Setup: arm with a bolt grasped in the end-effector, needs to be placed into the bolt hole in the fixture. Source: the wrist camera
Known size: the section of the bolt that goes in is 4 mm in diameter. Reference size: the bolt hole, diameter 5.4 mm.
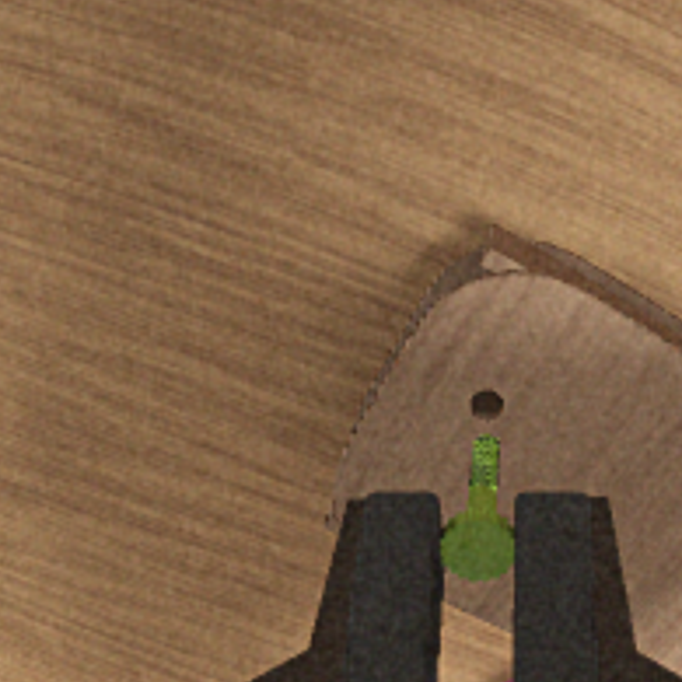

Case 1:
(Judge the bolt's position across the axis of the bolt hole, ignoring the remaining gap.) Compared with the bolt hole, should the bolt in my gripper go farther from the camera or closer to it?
It should go closer to the camera.
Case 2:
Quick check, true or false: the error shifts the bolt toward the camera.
False
